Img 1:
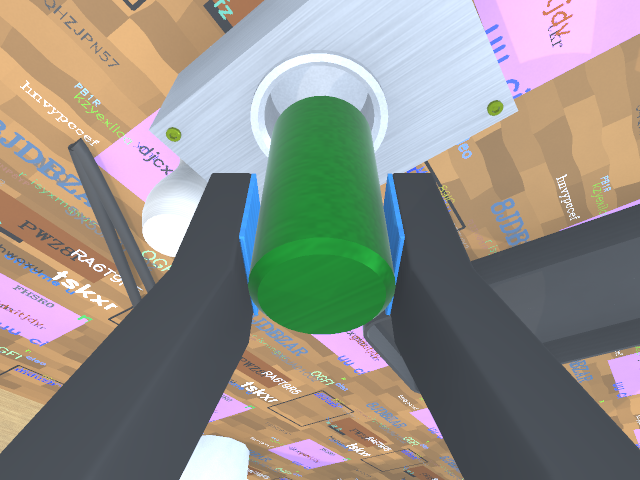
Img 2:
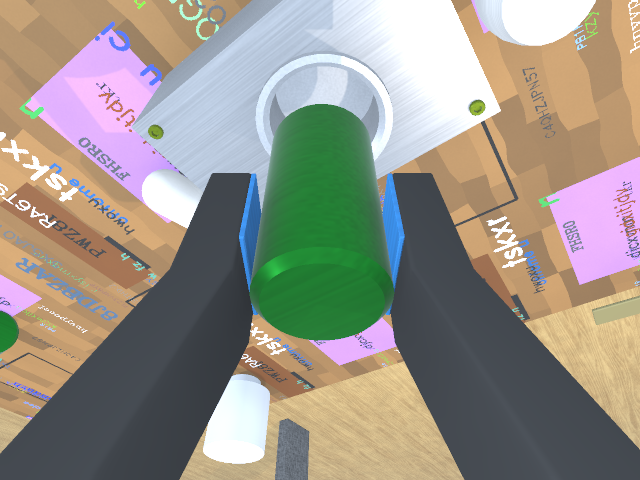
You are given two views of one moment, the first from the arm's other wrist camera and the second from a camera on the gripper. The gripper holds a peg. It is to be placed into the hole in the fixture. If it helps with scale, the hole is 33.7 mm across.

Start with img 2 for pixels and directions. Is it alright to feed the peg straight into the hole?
Yes. It's lined up and straight, so push it straight in.
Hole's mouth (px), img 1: (319, 123)
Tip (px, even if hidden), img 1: (321, 139)
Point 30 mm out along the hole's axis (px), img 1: (319, 183)
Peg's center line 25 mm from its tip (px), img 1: (321, 194)
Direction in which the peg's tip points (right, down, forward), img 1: [0.00, -0.70, 0.72]
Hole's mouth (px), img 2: (324, 124)
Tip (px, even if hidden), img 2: (321, 146)
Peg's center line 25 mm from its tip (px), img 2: (321, 201)
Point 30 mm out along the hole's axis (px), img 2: (323, 181)
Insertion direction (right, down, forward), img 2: [0.01, -0.69, 0.73]
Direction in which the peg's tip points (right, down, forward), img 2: [0.00, -0.70, 0.72]
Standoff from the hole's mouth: 11 mm
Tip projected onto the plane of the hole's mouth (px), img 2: (322, 127)
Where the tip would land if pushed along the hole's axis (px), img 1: (321, 119)
